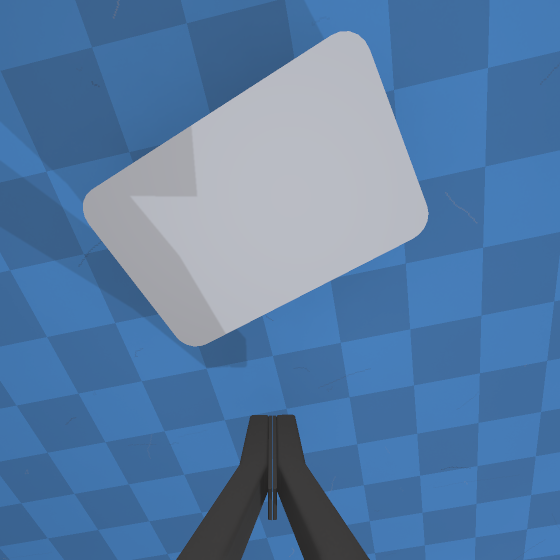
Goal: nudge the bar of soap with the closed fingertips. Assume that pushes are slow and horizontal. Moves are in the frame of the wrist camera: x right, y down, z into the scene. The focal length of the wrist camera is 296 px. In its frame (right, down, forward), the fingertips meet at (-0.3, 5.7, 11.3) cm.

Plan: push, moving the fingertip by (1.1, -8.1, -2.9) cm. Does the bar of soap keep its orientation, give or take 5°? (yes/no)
no
